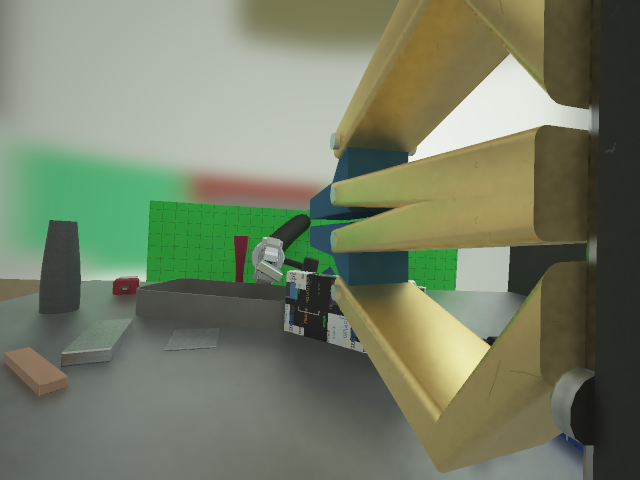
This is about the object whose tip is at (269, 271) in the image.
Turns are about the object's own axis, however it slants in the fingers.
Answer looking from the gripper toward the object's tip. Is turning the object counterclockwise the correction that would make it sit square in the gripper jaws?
no

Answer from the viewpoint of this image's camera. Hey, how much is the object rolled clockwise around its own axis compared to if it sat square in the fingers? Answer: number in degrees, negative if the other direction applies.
18.8
